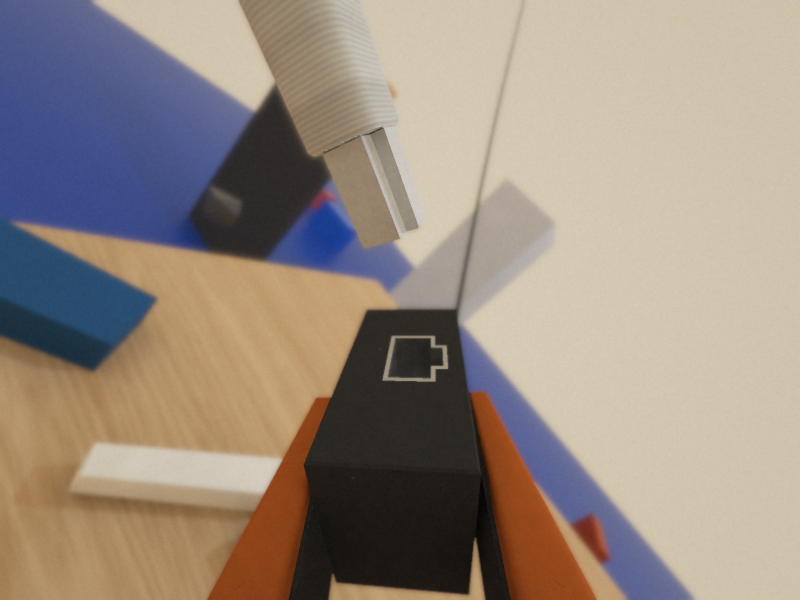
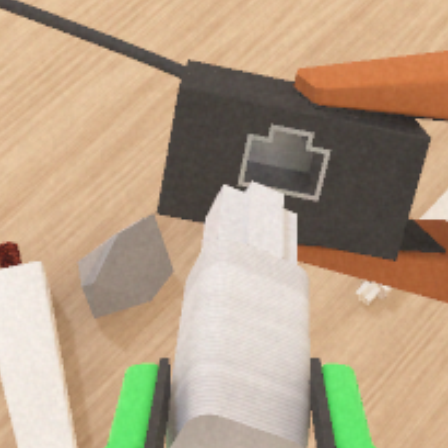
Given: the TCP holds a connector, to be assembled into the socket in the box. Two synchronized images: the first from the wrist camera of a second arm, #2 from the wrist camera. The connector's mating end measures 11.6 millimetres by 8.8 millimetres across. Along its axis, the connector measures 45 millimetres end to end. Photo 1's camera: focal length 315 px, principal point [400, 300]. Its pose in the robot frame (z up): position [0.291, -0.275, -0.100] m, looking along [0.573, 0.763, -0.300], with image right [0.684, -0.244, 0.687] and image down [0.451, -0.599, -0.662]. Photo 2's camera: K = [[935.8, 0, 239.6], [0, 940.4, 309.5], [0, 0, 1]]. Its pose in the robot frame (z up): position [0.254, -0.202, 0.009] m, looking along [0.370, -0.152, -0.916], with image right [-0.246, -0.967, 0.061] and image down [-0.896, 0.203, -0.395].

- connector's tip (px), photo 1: [393, 232]
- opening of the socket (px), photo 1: [411, 356]
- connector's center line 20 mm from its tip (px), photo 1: [343, 104]
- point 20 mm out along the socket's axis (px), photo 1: [406, 251]
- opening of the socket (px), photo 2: [283, 167]
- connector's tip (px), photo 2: [251, 215]
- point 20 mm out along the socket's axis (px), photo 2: [289, 202]
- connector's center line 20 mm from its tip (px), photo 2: [245, 305]
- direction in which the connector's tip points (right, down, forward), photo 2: [0.05, -0.65, 0.76]
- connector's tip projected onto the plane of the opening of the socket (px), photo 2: [249, 176]
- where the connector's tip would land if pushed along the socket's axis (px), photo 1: [399, 340]
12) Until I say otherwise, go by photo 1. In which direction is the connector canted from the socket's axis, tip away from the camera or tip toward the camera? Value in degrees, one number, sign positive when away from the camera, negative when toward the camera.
-1
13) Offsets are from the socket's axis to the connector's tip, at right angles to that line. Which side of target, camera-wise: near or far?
Far.
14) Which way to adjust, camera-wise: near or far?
Near.
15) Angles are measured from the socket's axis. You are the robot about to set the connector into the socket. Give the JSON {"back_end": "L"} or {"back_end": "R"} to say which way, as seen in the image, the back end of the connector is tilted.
{"back_end": "L"}
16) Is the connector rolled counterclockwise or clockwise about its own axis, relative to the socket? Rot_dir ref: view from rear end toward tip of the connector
clockwise
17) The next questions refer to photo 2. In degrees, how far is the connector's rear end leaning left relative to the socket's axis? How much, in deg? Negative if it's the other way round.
3
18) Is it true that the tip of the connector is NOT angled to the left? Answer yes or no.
yes
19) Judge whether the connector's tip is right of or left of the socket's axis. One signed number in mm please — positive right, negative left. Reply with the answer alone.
-5.6
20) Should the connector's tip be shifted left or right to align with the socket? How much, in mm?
right, 5.6 mm
